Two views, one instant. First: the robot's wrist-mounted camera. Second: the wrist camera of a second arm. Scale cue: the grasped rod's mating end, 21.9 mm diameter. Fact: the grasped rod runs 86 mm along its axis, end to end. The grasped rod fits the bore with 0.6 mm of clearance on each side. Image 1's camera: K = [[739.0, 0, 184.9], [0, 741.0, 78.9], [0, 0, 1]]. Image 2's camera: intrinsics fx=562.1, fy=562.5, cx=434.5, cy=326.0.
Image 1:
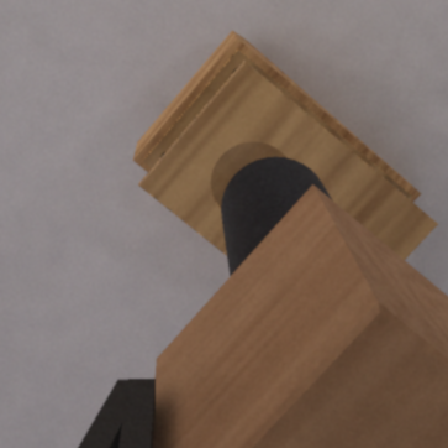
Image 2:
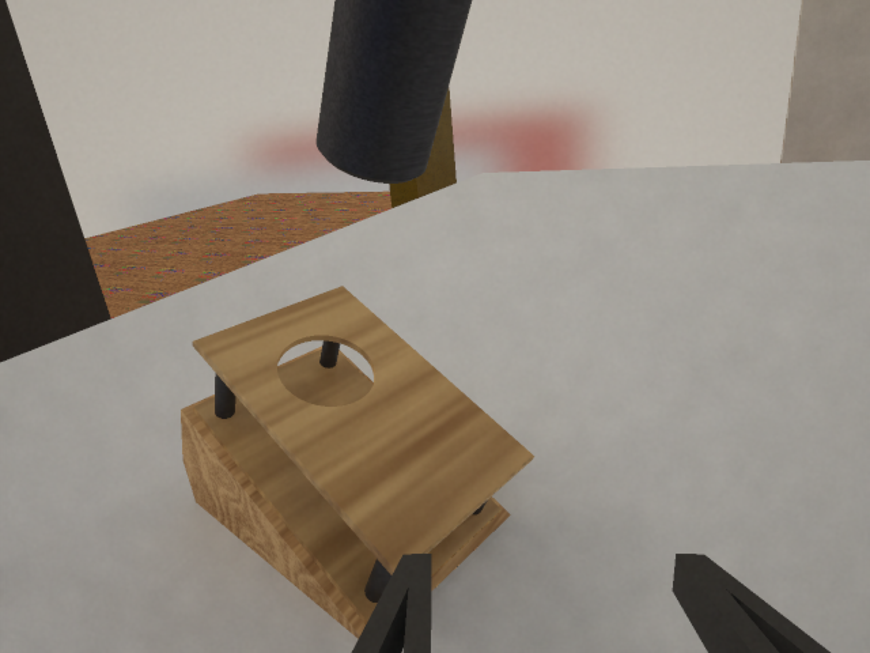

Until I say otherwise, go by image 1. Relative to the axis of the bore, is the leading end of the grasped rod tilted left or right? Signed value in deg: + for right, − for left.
0
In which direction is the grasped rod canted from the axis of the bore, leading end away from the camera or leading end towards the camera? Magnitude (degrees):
0°
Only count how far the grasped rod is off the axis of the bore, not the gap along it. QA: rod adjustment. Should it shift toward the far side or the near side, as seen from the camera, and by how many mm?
Far side, 10.4 mm
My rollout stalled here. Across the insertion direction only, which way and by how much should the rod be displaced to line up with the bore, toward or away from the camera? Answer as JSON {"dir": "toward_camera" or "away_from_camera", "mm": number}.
{"dir": "away_from_camera", "mm": 10.4}
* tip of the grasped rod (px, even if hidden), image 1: (274, 206)
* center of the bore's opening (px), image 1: (253, 183)
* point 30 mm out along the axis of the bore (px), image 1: (264, 223)
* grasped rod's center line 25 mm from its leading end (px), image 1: (291, 256)
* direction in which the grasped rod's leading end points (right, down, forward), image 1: [0.00, -0.17, 0.99]
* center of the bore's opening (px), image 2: (327, 368)
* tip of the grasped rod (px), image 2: (371, 158)
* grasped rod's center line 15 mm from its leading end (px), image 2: (387, 81)
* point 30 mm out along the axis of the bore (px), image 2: (347, 267)
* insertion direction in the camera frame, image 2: [-0.26, 0.73, 0.63]
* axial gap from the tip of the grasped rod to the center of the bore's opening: 49.3 mm
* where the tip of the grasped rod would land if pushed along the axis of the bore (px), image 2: (335, 338)
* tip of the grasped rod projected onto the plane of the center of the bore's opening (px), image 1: (252, 144)
